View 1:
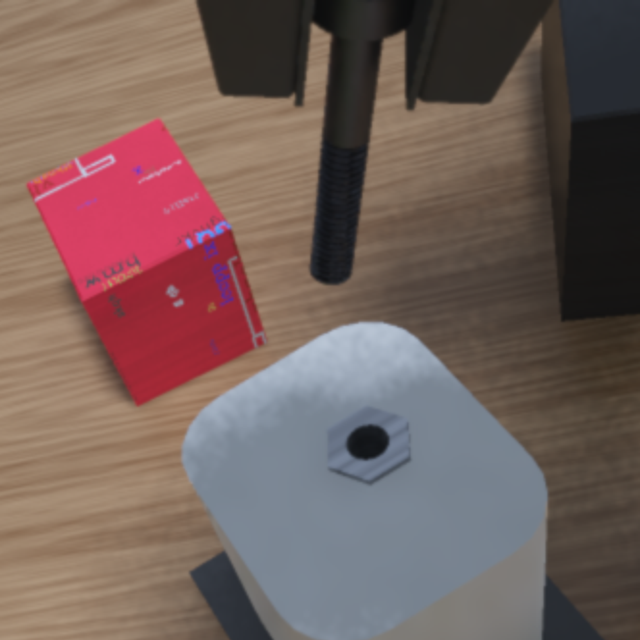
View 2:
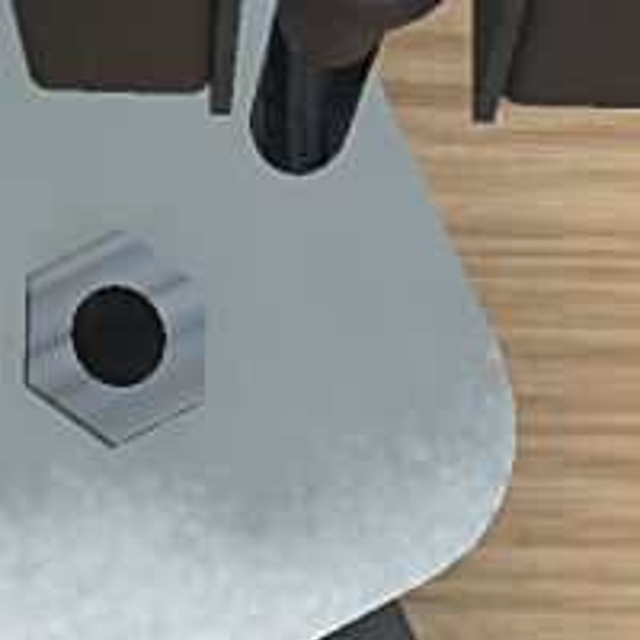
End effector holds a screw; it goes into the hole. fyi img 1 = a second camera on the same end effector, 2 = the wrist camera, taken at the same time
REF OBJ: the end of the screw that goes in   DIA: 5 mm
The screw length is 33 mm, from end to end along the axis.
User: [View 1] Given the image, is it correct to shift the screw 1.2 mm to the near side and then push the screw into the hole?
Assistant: Not yet. That move goes the wrong way. Swing the screw's tail end 15 deg left and 3 deg to the near side, pivoting on its tip. Move the screw 1.2 mm to the far side. Then push it straight in.
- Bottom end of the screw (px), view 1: [330, 272]
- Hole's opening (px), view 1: [367, 442]
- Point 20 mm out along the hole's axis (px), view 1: [346, 348]
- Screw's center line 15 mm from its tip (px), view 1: [344, 152]
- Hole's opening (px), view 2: [118, 336]
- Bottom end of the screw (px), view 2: [298, 125]
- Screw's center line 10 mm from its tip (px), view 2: [317, 60]
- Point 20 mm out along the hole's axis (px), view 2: [214, 239]
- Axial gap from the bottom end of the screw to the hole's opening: 34.2 mm
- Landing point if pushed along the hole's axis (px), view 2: [115, 316]
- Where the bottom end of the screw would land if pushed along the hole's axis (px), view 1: [369, 448]
